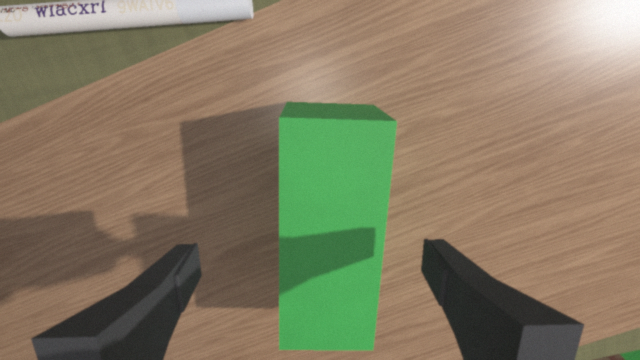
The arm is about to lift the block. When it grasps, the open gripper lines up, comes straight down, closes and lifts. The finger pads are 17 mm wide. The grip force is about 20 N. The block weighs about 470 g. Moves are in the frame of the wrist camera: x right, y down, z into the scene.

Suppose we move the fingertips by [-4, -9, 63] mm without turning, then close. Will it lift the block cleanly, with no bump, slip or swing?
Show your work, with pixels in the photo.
Open fingertips: [227, 223] and [388, 220]
Their height above the table: 28 mm
Way in: clear.
The fingers overlap it by 38 mm from their tips.
Width at the pads: 56 mm
Once gripped, the pads press on it head-on.
Weight: about 470 g
Center of mass: [328, 221], 3 mm horizontally from the middle of where it's gripped
The pads can hold that.
Answer: Yes.
